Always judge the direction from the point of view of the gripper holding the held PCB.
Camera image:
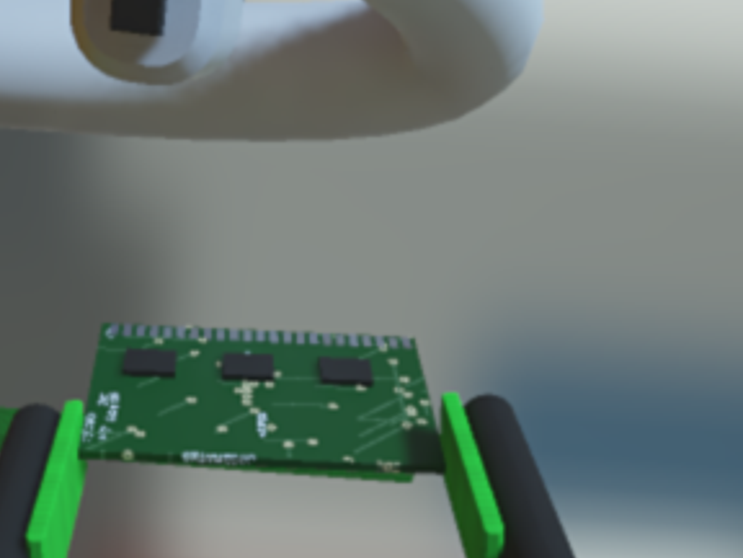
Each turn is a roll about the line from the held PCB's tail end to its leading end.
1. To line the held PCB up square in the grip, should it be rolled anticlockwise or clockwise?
anticlockwise
